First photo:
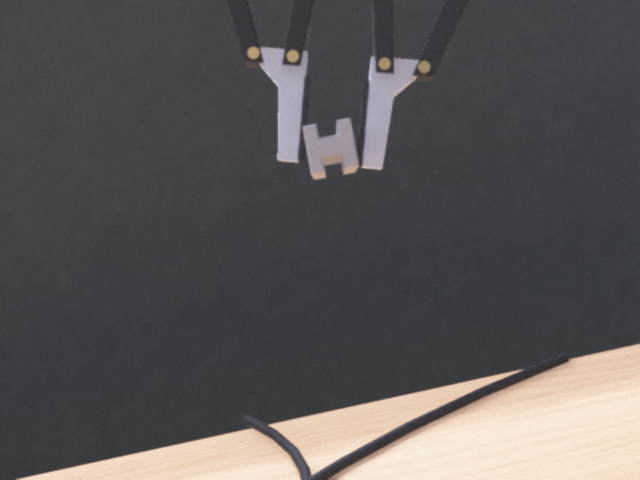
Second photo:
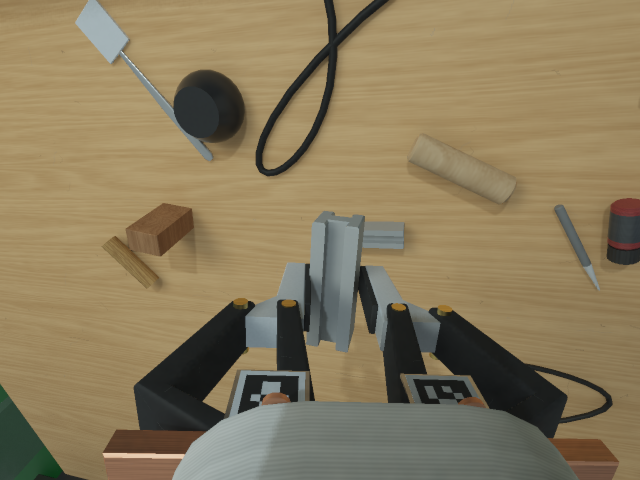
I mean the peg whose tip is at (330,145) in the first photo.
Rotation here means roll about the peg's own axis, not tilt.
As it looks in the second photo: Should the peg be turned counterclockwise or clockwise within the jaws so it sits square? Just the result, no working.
counterclockwise
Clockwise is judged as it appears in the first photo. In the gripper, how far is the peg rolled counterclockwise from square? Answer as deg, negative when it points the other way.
+15
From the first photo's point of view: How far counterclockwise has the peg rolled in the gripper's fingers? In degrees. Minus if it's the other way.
+15
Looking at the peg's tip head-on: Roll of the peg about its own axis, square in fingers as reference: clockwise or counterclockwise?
counterclockwise
